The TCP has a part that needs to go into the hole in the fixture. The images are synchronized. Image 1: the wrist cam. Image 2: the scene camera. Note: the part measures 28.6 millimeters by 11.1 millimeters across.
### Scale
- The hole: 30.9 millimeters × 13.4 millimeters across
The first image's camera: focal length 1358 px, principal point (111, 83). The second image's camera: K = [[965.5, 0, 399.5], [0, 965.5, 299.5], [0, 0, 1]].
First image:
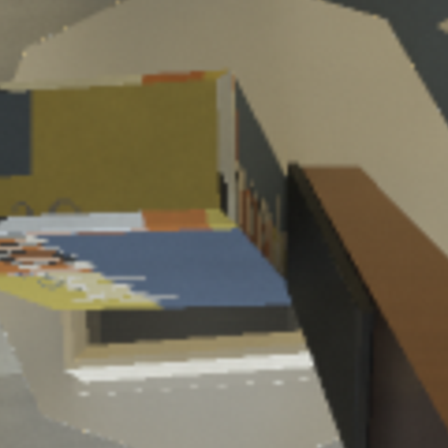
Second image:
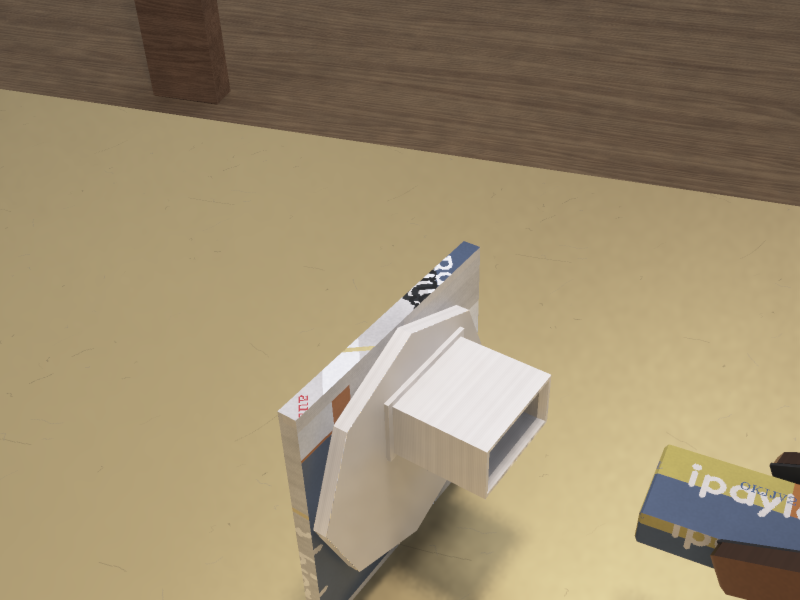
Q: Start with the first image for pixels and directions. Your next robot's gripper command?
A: Swing the part's tail end 9° right, pivoting on its tip. Twist it 4° counterclockwise, as seen from its tail end. Shift the part 0.9 mm right and 1.3 mm up in the image. Then guide it straight in.

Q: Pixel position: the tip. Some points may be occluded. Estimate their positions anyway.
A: (178, 259)

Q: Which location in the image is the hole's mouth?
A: (190, 290)

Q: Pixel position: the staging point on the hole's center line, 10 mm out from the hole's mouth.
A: (189, 281)

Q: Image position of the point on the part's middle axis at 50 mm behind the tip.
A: (72, 180)

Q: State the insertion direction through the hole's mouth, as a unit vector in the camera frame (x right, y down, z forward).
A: [0.07, 0.27, 0.96]

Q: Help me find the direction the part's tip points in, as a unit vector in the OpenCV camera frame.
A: [0.22, 0.25, 0.94]

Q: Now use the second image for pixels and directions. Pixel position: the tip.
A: (649, 490)

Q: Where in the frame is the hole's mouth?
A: (518, 435)

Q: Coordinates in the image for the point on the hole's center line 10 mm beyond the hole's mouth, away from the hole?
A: (549, 449)

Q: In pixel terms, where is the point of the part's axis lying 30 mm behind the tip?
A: (761, 527)

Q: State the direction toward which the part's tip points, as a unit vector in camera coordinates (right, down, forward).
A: [-0.90, -0.26, 0.36]

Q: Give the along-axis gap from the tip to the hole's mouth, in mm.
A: 40.7 mm

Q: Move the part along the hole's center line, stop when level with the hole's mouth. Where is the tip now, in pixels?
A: (520, 430)

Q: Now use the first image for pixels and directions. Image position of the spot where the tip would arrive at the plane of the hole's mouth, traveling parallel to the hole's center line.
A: (184, 299)

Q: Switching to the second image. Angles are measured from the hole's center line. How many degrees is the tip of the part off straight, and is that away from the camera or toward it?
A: 5°, toward the camera

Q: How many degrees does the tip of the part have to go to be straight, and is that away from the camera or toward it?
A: 5°, away from the camera
